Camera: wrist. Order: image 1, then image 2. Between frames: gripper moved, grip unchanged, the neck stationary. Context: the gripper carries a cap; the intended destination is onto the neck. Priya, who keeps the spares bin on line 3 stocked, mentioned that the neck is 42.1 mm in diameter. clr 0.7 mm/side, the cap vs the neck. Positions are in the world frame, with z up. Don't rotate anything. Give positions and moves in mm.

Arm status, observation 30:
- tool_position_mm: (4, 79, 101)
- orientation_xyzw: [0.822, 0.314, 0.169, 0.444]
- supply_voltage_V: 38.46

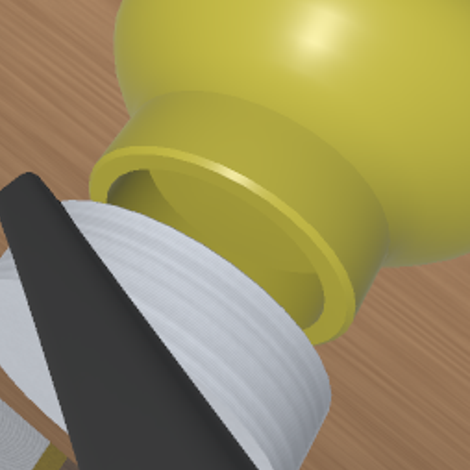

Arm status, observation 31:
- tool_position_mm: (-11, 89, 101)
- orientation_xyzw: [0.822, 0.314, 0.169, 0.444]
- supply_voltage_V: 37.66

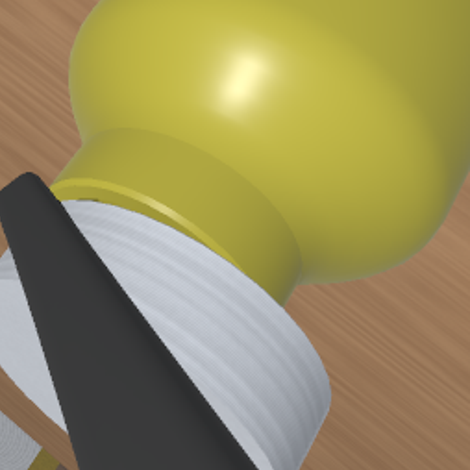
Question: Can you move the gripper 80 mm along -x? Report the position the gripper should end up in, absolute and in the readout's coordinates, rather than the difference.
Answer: (-91, 89, 101)
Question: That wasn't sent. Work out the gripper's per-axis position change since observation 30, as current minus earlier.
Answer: (-15, 10, 0)
